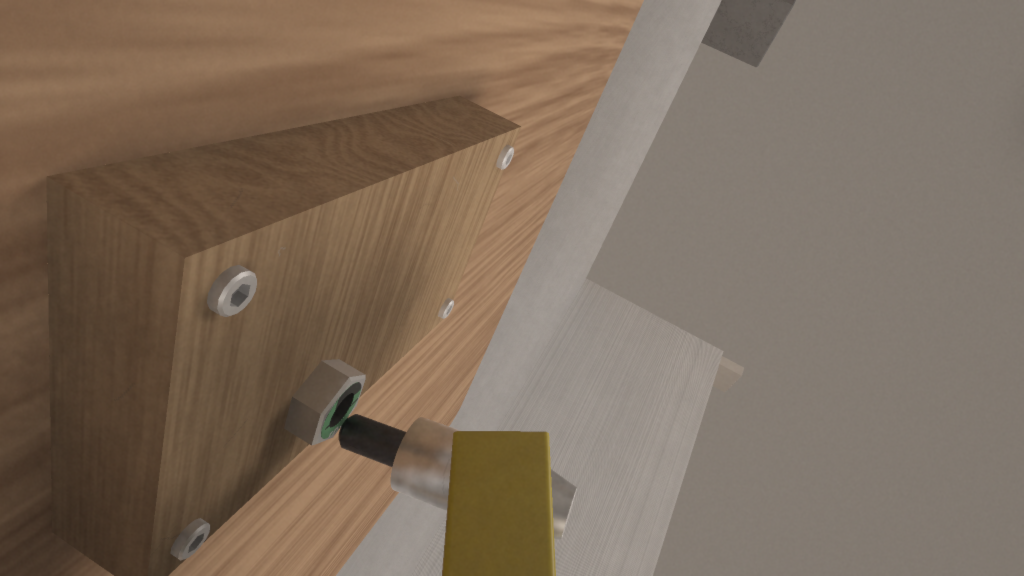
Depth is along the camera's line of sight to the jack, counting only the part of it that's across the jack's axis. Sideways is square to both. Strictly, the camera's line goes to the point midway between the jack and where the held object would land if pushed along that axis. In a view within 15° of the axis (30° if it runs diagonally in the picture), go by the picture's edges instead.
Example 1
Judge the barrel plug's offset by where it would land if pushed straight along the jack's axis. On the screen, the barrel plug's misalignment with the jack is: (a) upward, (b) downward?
(b) downward

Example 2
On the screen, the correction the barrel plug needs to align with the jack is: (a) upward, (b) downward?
(a) upward

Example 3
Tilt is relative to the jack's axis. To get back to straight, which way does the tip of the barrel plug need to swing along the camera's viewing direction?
Toward the camera

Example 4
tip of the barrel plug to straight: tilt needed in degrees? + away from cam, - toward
-9°

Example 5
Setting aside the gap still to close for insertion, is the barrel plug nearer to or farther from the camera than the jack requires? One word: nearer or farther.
farther

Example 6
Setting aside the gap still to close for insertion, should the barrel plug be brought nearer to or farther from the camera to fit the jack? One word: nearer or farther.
nearer

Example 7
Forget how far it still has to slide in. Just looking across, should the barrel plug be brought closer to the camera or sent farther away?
closer

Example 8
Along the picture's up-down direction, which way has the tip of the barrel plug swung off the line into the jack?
Downward

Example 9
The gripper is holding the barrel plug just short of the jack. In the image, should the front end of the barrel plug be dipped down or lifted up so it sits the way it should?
up

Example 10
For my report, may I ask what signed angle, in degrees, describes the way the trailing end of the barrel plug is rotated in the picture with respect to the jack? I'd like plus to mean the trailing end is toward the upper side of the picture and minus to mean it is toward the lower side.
+10°
